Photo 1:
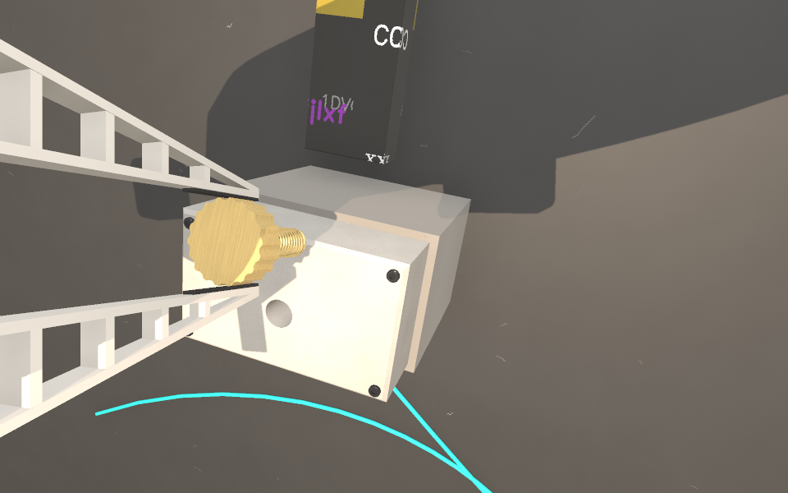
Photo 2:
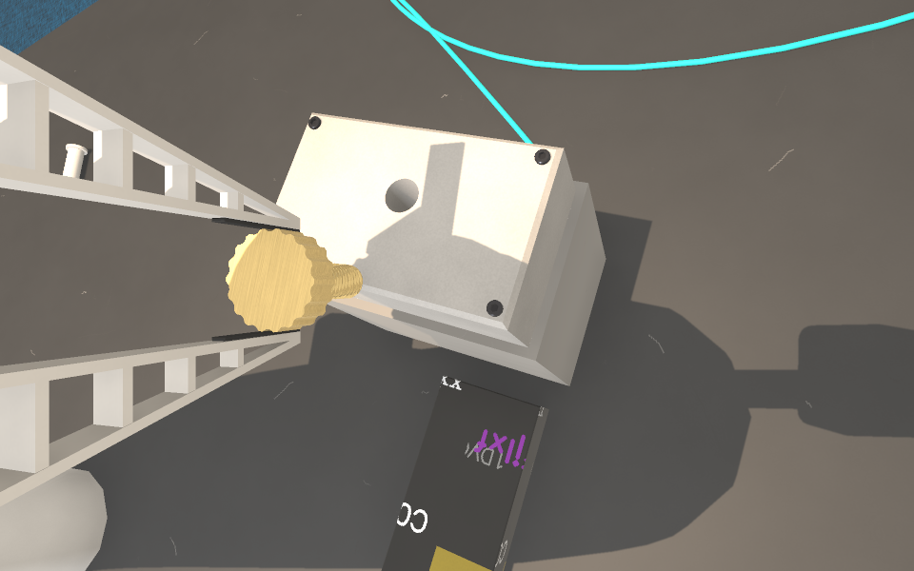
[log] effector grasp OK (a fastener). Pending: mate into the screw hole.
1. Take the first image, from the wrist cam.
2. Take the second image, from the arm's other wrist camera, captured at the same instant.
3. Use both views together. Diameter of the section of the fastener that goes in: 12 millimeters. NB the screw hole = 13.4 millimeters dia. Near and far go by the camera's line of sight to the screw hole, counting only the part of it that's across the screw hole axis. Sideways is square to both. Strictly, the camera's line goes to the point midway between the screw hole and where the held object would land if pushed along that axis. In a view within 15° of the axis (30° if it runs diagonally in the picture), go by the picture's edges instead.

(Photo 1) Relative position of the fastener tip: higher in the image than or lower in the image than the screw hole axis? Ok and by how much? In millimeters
22 mm higher

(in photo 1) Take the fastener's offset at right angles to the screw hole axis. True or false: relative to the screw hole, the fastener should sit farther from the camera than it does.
True

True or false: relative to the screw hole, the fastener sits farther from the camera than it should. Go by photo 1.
False

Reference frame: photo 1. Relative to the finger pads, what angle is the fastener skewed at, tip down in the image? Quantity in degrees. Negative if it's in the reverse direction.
0

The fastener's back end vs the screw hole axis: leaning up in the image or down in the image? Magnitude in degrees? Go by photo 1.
13° up

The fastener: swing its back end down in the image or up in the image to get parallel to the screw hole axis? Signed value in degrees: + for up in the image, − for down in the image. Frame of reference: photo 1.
-13
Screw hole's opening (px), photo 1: [278, 313]
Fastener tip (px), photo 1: [293, 242]
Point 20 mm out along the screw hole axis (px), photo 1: [253, 333]
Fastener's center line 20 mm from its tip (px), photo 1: [266, 242]
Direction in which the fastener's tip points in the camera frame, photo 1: [0.32, 0.00, 0.95]
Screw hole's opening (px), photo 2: [401, 195]
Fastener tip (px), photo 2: [348, 281]
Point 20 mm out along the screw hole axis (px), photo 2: [377, 170]
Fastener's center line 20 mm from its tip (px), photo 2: [316, 280]
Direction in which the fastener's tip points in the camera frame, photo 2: [0.32, 0.00, 0.95]
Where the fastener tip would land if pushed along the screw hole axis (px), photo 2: [353, 284]
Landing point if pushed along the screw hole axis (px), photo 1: [298, 240]
